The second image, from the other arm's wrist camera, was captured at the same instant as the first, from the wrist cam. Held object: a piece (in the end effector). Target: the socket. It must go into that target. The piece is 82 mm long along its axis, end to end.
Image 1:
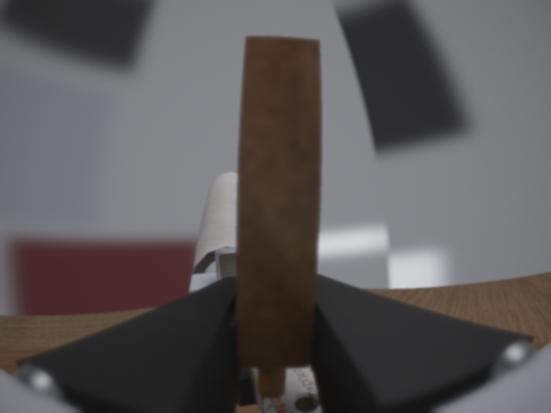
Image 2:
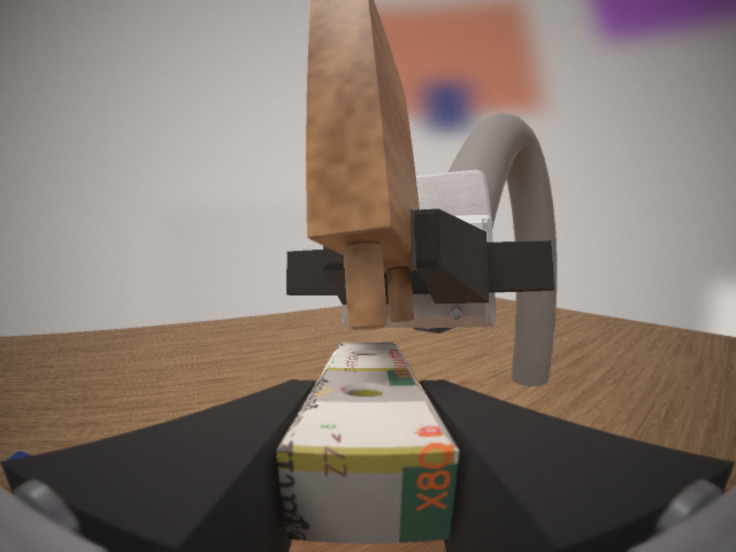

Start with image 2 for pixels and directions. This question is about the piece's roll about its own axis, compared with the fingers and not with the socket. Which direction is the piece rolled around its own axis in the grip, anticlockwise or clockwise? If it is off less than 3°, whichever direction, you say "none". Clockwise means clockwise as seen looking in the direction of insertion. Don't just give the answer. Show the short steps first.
Across its tip, its midline runs from (374, 325) to (403, 323)
Square in the fingers, that would run from (374, 325) to (403, 323)
So it's rolled about 0°
Answer: none
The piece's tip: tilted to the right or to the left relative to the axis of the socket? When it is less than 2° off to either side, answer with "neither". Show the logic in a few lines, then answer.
Tip at (388, 324)
50 mm back along its center line: (374, 133)
If it were straight, that would be at (387, 126)
The difference has a component of 12.3 px to the left
At about 3.79 px/mm, that's 12.3 / 3.79 = 3.2 mm
Its tail end leans asin(3.2 / 50) = 4° that way, so its tip points to the right
Answer: Right
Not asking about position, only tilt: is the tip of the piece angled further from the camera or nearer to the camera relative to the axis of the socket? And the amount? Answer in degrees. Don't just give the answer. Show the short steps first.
If it were straight, the piece would be seen about 85° from end-on
It's seen about 88° from end-on
Its tail end leans 88 - 85 = 3° further from the camera, so its tip points nearer to the camera
Answer: 3° nearer
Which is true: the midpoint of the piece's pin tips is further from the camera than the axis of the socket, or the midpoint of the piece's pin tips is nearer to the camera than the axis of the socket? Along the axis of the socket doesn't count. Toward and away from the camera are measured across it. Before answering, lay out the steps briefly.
Image 2: tip at (388, 324), socket at (366, 366)
Image 1: tip at (270, 352), socket at (285, 369)
Let g be the gap along the axis, d the offset away from image 2's camera, and s the offset to the right in image 2
s ≈ 5.3 mm
In image 2 it looks 10.0 mm out along the axis: 0.98 g + 0.22 d - 0.01 s = 10.0
In image 1 it looks 6.1 mm out along the axis: 0.8 g - 0.58 d - 0.16 s = 6.1
Solving: g = 9.9 mm, d = 1.7 mm
Answer: Further
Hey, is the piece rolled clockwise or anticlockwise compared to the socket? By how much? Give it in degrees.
15° clockwise
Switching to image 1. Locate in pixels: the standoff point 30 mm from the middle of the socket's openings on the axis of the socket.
(281, 293)
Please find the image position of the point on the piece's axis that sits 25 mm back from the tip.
(272, 283)
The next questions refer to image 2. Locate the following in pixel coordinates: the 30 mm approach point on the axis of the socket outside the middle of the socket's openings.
(366, 238)
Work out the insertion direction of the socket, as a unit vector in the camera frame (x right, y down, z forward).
[0.00, 1.00, -0.06]
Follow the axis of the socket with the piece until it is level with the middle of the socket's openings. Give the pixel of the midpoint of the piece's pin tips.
(388, 365)
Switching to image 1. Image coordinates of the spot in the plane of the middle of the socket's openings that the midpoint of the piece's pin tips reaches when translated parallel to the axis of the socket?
(272, 374)
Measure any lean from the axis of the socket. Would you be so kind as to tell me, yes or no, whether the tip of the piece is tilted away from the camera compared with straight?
Yes
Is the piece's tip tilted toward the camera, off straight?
No.
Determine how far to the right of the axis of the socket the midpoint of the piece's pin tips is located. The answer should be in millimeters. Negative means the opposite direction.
-4.7
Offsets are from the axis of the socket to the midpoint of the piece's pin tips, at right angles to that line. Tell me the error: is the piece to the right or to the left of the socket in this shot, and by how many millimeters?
To the left, 4.7 millimeters
